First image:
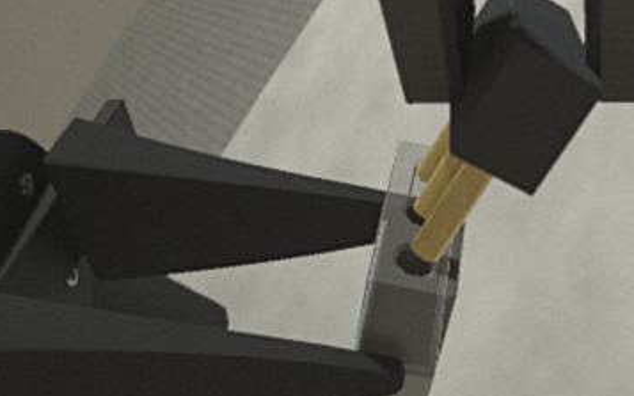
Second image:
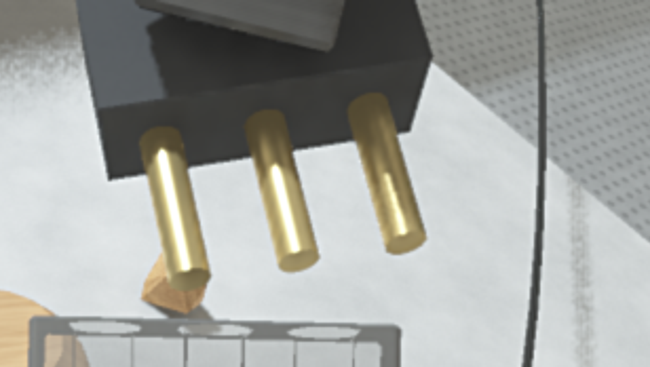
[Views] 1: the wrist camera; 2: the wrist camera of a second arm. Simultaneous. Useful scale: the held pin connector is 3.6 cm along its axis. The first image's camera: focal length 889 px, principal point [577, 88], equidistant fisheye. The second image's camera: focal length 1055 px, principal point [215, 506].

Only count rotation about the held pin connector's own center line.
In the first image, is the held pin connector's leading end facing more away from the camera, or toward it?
away
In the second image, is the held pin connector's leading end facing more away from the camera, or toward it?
toward
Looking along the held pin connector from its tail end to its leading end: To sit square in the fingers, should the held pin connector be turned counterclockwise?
no
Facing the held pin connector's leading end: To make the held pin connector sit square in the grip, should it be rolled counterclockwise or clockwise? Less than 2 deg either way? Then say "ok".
counterclockwise
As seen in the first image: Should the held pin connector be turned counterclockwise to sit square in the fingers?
no
